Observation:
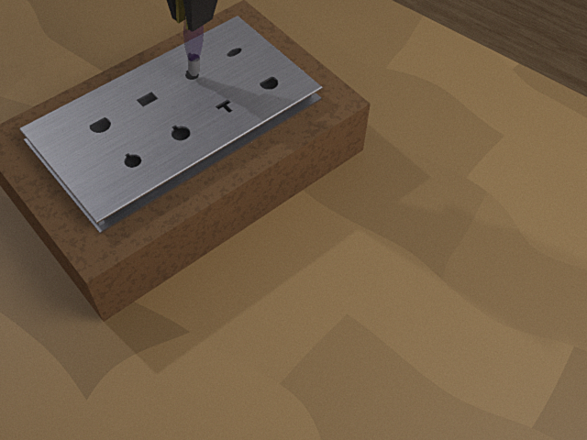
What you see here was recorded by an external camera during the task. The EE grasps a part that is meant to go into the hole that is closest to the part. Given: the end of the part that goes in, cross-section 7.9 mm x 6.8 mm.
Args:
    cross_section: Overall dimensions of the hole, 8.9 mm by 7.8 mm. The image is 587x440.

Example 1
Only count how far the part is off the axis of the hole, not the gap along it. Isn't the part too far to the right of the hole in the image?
Yes

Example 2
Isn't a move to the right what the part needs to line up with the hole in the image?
No

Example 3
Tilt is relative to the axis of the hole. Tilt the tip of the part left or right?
Right

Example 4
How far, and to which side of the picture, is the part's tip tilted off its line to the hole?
5° to the left

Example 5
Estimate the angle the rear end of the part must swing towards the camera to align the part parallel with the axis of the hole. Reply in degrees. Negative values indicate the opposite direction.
0

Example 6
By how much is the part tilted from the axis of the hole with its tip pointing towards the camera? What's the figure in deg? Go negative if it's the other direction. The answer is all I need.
0

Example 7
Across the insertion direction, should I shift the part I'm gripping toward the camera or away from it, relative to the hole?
I should shift it away from the camera.
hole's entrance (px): (192,75)
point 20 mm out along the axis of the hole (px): (188,48)
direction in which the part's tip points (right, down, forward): [-0.11, 0.58, 0.81]
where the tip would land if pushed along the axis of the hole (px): (194,77)
